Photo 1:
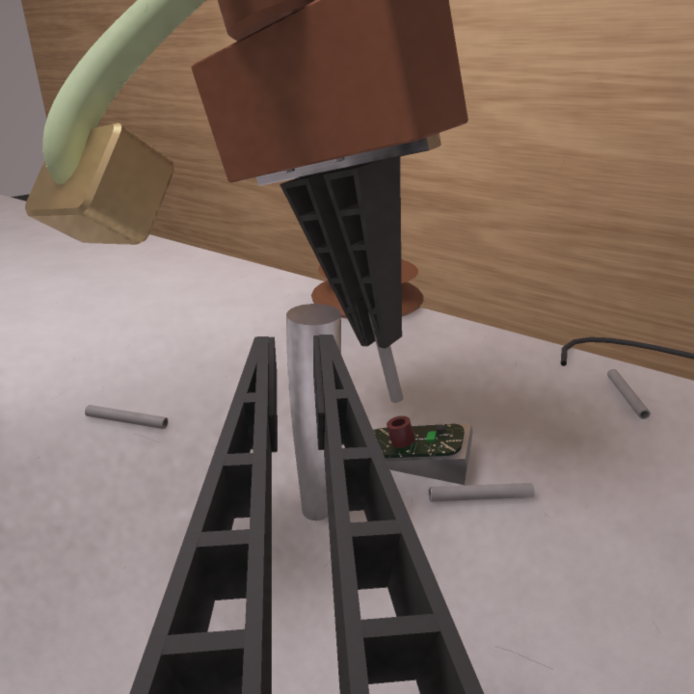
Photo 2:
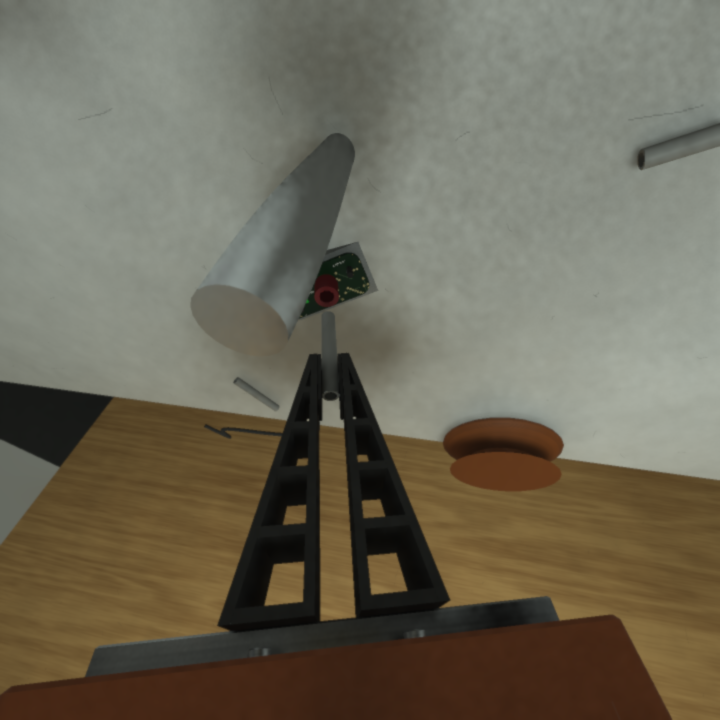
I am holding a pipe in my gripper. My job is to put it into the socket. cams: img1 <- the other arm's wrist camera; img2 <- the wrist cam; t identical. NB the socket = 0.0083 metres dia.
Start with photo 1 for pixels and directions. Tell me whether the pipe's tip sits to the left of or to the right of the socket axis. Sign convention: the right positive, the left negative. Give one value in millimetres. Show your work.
Tip at [397, 399], socket at [398, 422]
Gap along the axis ≈ 13.0 mm
Pushed straight in, it lands at [401, 418]
Its miss has a component of 4.5 px to the right
Scale that way ≈ 1.7 px/mm
Offset = 4.5 / 1.7 = 2.6 mm
Answer: 2.6
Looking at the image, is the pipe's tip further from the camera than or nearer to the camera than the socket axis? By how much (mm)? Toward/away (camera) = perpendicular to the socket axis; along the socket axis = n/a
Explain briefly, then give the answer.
Photo 1: tip at [397, 399], socket at [398, 422]
Photo 2: tip at [328, 316], socket at [326, 297]
Let g be the gap along the axis, d the offset away from photo 1's camera, and s the offset to the right in photo 1
s ≈ 2.7 mm
In photo 1 it looks 13.0 mm out along the axis: 0.86 g + 0.5 d = 13.0
In photo 2 it looks 0.4 mm across the axis (right is positive): 0.69 d - 0.73 s = 0.4
Solving: g = 13.1 mm, d = 3.4 mm
Answer: 3.4 mm further
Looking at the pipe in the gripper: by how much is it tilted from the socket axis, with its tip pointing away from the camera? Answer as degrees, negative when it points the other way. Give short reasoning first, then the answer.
If it were straight, the pipe would be seen about 62° from end-on
It's seen about 62° from end-on
Its back end leans 62 - 62 = 0°
Answer: 0
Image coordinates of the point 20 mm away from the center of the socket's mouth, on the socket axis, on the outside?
[390, 392]
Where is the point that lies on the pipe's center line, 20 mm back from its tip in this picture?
[389, 369]
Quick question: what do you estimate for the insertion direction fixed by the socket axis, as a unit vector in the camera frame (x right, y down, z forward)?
[0.25, 0.90, 0.36]
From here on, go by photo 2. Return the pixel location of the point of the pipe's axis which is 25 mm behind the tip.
[329, 347]
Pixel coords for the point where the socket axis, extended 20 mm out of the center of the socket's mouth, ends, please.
[327, 318]
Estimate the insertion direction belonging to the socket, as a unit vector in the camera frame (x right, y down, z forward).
[-0.09, -0.71, 0.70]
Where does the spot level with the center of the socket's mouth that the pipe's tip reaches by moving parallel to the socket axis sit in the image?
[327, 303]
